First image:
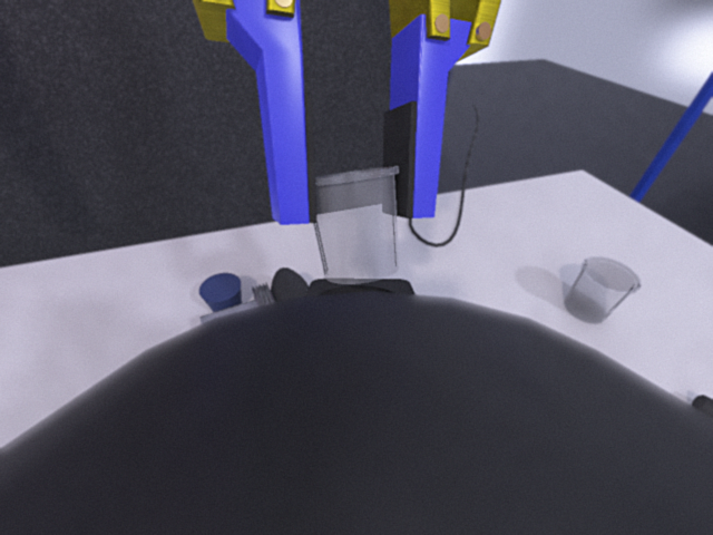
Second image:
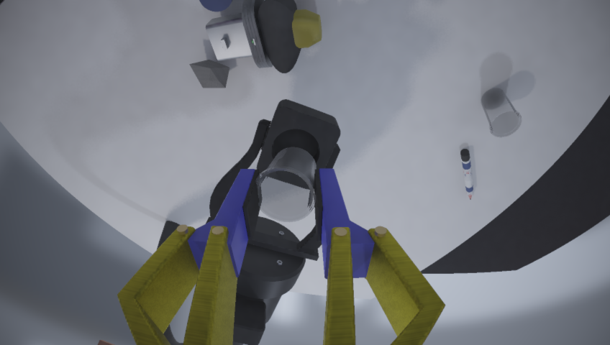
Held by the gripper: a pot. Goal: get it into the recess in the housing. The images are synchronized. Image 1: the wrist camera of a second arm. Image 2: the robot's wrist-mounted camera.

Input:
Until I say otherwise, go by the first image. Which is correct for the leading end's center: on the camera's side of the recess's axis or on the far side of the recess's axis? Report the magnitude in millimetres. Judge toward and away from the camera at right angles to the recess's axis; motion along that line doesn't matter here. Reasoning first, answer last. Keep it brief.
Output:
The first image: leading end at (362, 270), recess at (358, 298)
The second image: leading end at (294, 167), recess at (295, 151)
Let g be the gap along the axis, d the offset away from the first image's camera, and s the offset to the right in the first image
s ≈ 1.4 mm
In the first image it looks 10.2 mm out along the axis: 0.94 g + 0.35 d = 10.2
In the second image it looks 9.6 mm out along the axis: 0.41 g - 0.88 d + 0.25 s = 9.6
Solving: g = 12.6 mm, d = -4.6 mm
=> Camera's side, 4.6 mm
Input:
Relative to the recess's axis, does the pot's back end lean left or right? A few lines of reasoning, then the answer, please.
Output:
Leading end at (362, 270)
30 mm back along its center line: (350, 186)
If it were straight, that would be at (362, 185)
The difference has a component of 12.0 px left
At about 2.95 px/mm, that's 12.0 / 2.95 = 4.1 mm
Its back end leans asin(4.1 / 30) = 8° that way, so its leading end points right
=> Left
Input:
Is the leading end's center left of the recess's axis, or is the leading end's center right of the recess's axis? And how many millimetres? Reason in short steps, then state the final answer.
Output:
Leading end at (362, 270), recess at (358, 298)
Gap along the axis ≈ 12.6 mm
Pushed straight in, it lands at (361, 302)
Its miss has a component of 3.7 px right
Scale that way ≈ 2.63 px/mm
Offset = 3.7 / 2.63 = 1.4 mm
=> Right, 1.4 mm
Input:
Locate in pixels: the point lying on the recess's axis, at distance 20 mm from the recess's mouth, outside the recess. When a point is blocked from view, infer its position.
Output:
(358, 247)
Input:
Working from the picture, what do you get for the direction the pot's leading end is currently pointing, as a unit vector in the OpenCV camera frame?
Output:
[0.14, 0.95, 0.29]
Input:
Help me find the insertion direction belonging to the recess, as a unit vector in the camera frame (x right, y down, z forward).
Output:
[0.00, 0.96, 0.26]
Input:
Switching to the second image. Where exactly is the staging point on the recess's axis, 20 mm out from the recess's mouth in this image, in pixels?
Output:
(294, 165)
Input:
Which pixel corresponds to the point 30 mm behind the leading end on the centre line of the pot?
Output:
(285, 192)
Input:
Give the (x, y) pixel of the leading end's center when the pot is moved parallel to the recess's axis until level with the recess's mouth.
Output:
(295, 158)
